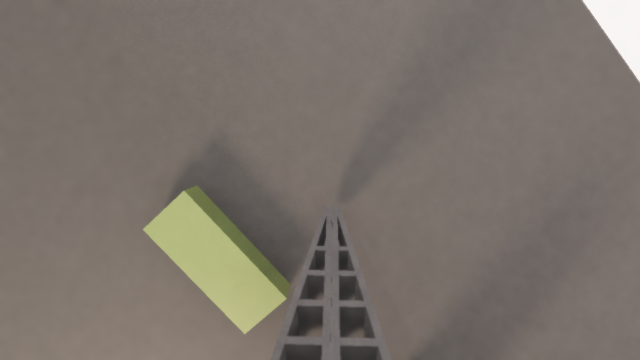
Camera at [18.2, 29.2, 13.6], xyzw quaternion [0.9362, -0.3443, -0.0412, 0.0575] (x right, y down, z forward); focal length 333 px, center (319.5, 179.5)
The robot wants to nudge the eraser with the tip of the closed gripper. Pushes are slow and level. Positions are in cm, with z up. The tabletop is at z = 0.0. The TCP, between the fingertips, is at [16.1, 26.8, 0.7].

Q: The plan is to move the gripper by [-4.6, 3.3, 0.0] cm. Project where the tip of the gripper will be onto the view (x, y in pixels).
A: [193, 224]

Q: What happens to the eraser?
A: It slides, and turns counterclockwise by about 30° (seen from above).
